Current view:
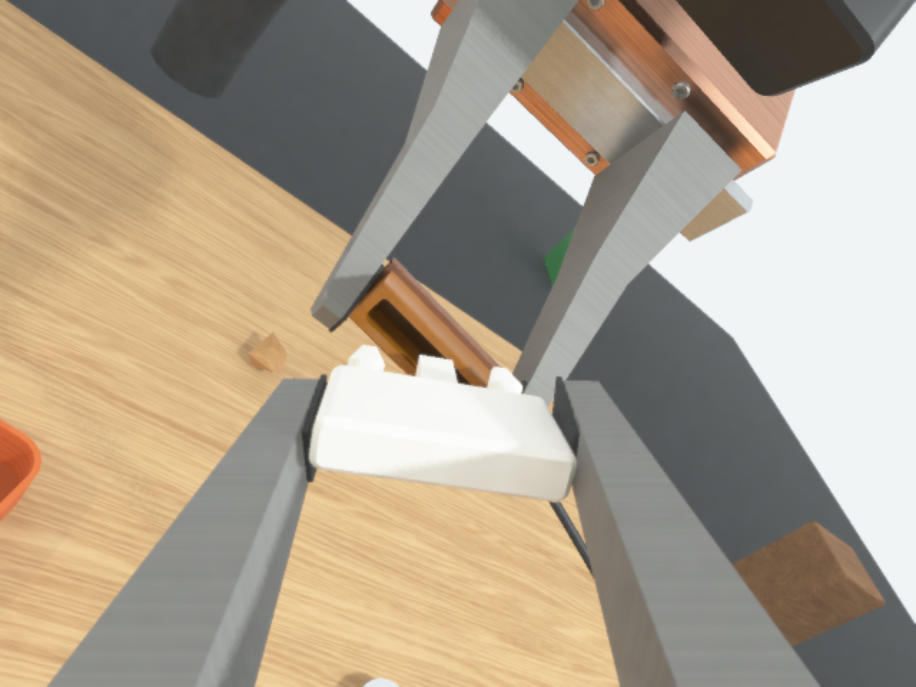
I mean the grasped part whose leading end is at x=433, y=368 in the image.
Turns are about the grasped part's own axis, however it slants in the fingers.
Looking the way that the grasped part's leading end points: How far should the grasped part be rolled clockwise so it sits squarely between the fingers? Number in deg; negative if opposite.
-10

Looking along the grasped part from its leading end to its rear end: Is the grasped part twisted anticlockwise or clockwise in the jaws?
anticlockwise
